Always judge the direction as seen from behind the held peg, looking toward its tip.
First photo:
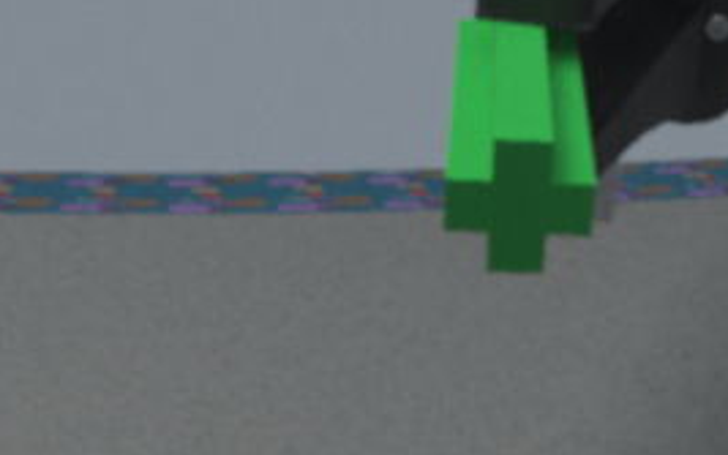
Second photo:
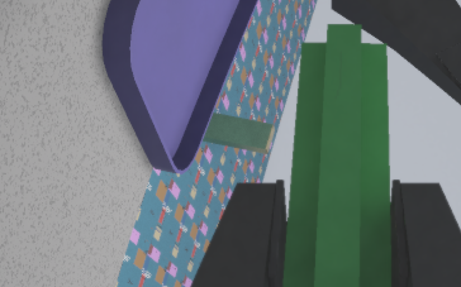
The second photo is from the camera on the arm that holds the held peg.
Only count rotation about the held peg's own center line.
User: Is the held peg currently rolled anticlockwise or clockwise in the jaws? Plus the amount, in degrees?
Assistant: 0.0 degrees
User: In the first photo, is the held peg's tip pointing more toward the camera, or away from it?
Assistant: toward
